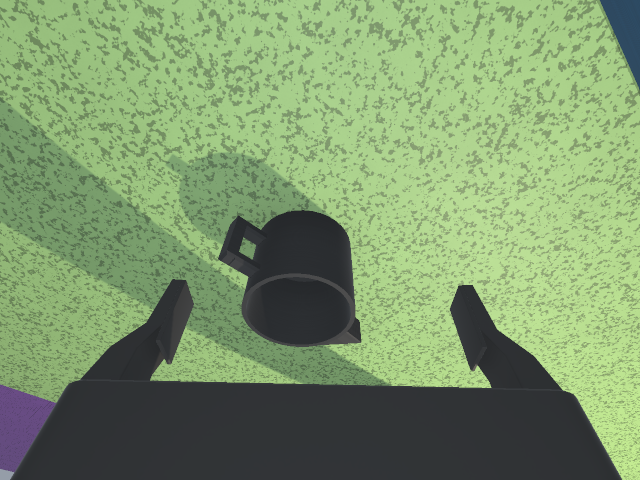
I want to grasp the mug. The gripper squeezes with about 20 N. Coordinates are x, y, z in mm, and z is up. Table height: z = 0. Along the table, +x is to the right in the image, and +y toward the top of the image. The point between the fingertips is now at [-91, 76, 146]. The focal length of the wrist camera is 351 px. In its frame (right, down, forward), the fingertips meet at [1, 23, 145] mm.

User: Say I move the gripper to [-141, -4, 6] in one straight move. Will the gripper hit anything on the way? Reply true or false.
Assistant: true
